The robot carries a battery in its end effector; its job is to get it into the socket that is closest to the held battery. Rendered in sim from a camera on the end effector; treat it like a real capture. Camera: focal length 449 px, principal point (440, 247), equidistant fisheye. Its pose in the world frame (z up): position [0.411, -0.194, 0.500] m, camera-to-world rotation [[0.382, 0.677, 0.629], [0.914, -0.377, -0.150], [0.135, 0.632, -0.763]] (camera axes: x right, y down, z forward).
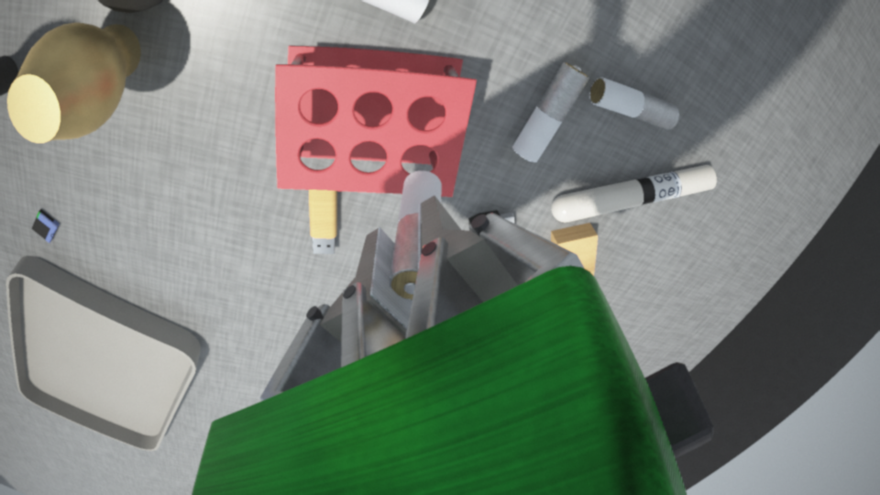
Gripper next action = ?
Swing the battery's tail end 10° right and 3° toward the camera, pivoting on its tip. Move the battery 0.7 mm right and 1.0 mm away from the camera. Then slide it straight in.
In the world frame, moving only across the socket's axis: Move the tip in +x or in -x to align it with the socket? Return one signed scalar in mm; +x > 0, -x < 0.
1.1
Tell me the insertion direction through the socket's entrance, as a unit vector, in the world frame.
[0.00, 0.00, -1.00]
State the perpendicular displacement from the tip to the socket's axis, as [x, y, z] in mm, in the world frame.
[1.1, 0.5, 0.0]
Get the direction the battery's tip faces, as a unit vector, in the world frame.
[-0.01, 0.19, -0.98]
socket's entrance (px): (419, 161)
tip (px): (422, 185)
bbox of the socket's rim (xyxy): [401, 145, 437, 177]
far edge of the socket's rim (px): (422, 176)
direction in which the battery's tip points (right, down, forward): [0.03, -0.70, 0.71]
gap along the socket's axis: 20.6 mm
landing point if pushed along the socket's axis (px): (417, 160)
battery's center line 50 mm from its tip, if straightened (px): (440, 275)
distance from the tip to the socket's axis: 1.2 mm
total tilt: 11°
